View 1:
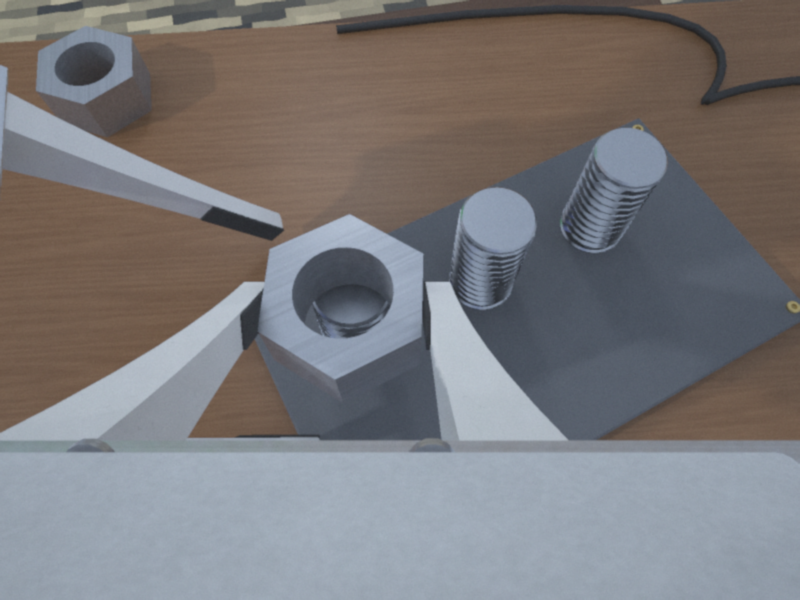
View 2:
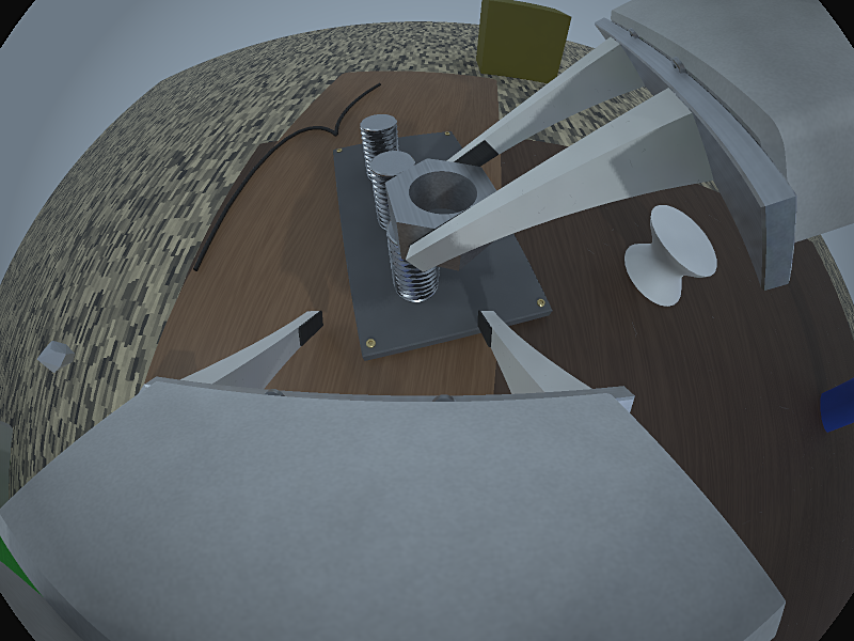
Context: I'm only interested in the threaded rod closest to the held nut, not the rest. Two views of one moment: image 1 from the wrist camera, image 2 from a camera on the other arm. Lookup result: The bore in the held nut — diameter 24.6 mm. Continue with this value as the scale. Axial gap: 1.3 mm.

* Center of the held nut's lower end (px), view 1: [349, 324]
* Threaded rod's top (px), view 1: [350, 287]
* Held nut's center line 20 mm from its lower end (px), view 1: [343, 291]
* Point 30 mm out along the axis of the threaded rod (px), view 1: [340, 234]
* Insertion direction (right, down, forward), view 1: [0.00, 0.40, 0.92]
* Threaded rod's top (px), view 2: [414, 226]
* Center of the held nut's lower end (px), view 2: [441, 229]
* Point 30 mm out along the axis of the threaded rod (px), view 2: [412, 168]
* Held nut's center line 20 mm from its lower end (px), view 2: [443, 191]
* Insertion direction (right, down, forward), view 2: [-0.01, 0.44, 0.90]
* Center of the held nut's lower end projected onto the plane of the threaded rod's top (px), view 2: [441, 231]
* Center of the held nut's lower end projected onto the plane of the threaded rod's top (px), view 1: [350, 325]
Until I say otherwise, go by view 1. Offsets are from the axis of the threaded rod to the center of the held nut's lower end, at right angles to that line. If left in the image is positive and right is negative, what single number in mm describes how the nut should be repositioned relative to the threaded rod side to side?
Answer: -2.3 mm
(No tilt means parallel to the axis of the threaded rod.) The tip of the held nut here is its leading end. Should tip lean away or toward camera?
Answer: away
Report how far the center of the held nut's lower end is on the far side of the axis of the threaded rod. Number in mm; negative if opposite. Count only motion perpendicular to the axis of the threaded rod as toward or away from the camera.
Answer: -11.4
